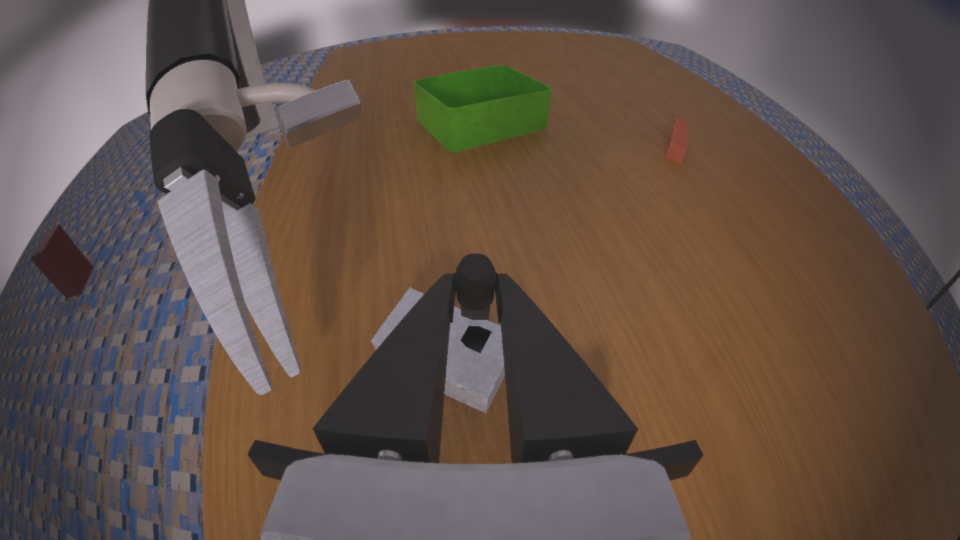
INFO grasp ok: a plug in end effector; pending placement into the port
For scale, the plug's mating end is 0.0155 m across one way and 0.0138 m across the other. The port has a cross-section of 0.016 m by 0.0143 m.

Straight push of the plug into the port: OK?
Not yet. Twist the plug 26 degrees clockwise, as seen from its top. Then guide it straight in.

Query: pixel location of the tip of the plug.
[475, 307]

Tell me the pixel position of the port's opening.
[475, 337]

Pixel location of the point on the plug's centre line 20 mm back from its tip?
[475, 283]

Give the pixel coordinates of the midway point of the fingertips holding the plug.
[475, 278]

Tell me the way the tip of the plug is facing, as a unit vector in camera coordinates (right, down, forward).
[-0.02, 0.64, 0.77]

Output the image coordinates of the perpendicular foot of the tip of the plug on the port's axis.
[475, 307]

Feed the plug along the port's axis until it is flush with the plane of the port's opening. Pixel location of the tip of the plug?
[475, 337]
